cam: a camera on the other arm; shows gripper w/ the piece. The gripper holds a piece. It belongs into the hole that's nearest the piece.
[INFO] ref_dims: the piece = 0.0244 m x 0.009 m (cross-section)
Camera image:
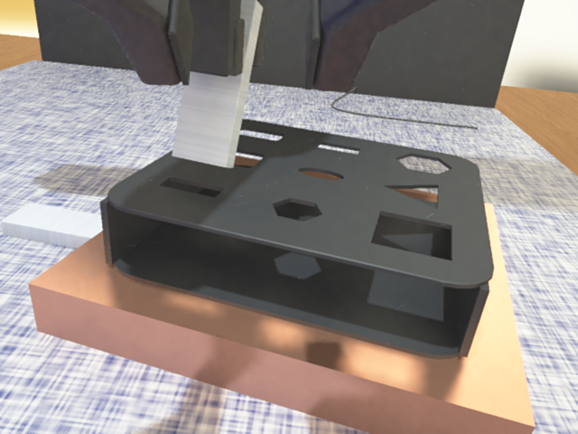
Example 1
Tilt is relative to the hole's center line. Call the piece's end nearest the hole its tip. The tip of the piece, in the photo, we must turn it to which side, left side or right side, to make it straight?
right
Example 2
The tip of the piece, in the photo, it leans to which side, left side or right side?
left
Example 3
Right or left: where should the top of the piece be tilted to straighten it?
left
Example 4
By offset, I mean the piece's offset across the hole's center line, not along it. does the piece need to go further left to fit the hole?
yes
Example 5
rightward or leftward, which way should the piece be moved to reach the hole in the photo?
leftward
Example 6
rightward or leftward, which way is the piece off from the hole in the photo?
rightward
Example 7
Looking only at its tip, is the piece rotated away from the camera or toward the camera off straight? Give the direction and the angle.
Toward the camera, 18.6°
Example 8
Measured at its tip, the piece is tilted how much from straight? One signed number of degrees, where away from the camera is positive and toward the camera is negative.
-18.6°
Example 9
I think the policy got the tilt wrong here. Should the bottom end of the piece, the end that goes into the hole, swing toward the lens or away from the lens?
away
